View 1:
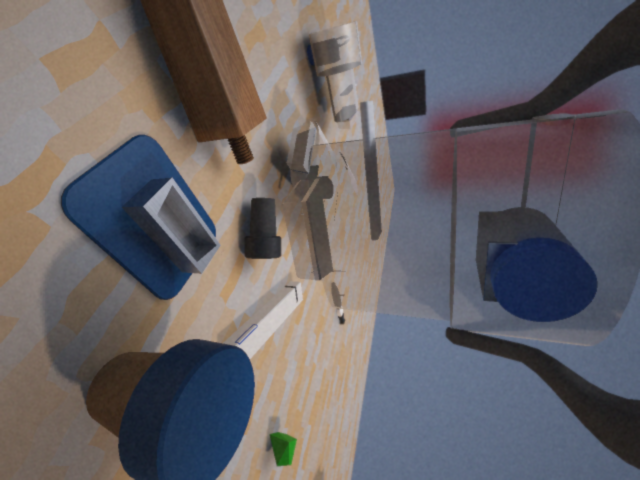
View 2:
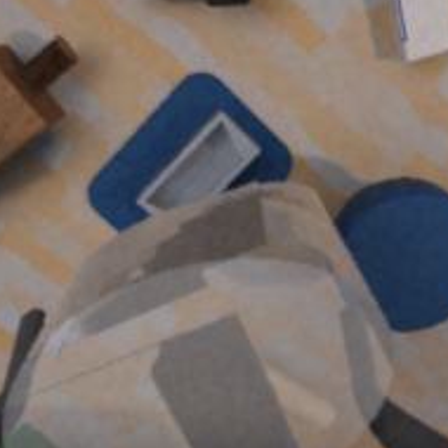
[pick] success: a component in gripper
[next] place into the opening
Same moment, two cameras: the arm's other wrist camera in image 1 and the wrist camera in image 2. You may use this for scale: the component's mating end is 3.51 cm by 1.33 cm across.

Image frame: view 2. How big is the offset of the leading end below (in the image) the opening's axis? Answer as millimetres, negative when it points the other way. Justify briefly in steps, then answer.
Leading end at [202, 231], opening at [197, 176]
Gap along the axis ≈ 52.5 mm
Pushed straight in, it lands at [203, 182]
Its miss has a component of 5.6 px toward the bottom of the picture
Scale that way ≈ 3.1 px/mm
Offset = 5.6 / 3.1 = 1.8 mm
Final answer: 1.8
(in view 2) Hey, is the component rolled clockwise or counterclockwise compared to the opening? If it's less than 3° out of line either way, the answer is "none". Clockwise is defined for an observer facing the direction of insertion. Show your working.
Across its leading end, its midline runs from [143, 257] to [262, 205]
Matched to the opening, that would run from [157, 275] to [248, 184]
So it's rolled about 22° clockwise
Final answer: Clockwise
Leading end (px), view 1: [297, 234]
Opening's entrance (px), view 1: [187, 228]
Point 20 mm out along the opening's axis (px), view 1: [226, 228]
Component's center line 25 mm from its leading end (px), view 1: [368, 235]
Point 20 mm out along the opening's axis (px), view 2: [196, 192]
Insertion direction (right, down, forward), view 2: [0.00, -0.37, 0.93]
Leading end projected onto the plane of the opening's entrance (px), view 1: [184, 233]
